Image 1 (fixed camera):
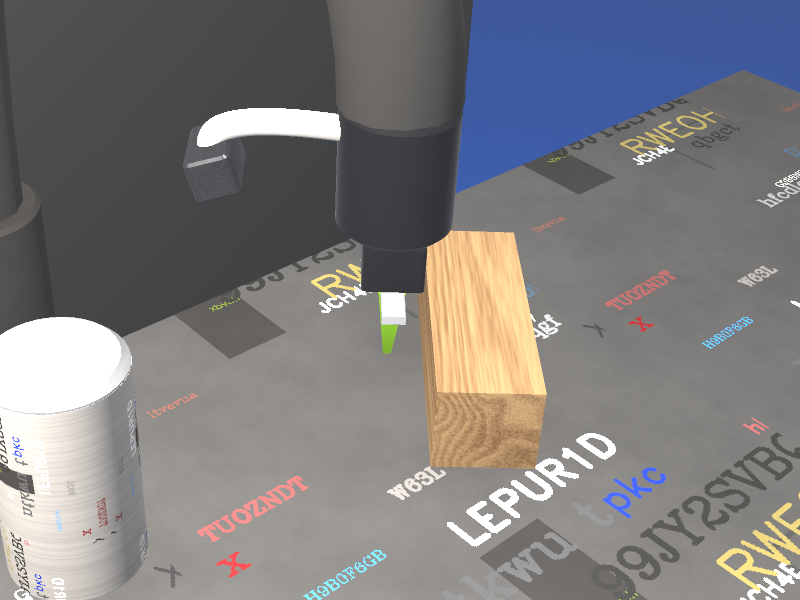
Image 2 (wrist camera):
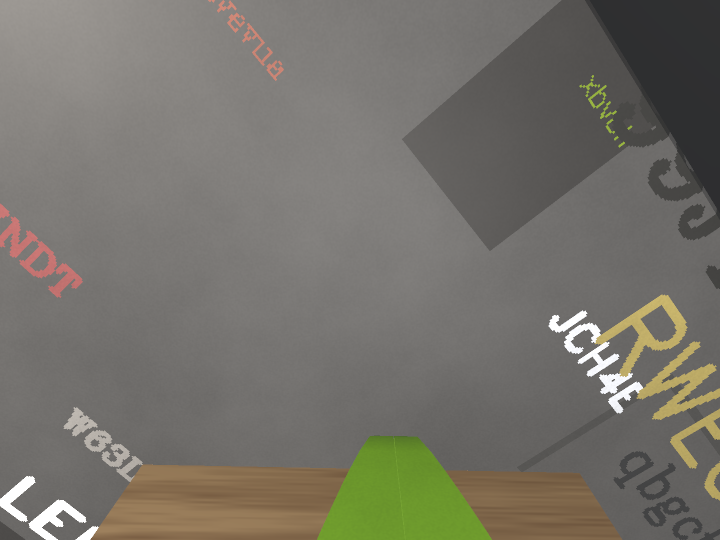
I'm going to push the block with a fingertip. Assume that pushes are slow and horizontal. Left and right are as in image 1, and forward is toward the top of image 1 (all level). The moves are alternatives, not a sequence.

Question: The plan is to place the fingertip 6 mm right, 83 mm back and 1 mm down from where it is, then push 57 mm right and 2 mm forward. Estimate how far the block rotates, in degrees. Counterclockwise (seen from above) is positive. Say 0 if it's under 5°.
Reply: 24

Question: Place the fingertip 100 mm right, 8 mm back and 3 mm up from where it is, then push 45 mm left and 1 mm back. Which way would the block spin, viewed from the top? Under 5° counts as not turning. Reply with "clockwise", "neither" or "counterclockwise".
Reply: neither

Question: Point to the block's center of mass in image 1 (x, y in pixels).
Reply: (475, 341)

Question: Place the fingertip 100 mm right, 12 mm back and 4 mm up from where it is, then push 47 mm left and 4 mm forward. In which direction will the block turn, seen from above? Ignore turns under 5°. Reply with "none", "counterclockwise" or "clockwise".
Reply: none

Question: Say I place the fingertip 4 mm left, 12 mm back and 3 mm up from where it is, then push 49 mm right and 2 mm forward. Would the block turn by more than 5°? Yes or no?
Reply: No

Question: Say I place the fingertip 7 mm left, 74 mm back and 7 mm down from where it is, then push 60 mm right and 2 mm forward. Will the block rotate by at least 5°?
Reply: Yes

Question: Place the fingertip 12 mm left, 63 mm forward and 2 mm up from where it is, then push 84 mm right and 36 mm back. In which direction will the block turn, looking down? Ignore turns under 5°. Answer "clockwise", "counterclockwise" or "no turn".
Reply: clockwise

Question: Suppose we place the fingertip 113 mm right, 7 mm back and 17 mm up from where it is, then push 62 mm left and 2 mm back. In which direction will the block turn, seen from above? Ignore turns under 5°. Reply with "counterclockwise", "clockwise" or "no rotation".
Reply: no rotation

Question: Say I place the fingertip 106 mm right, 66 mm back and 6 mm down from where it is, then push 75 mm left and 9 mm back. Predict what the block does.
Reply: It slides, and turns clockwise by about 35° (seen from above).

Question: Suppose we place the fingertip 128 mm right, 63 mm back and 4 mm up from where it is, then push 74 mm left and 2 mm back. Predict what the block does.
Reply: It slides, and turns clockwise by about 20° (seen from above).
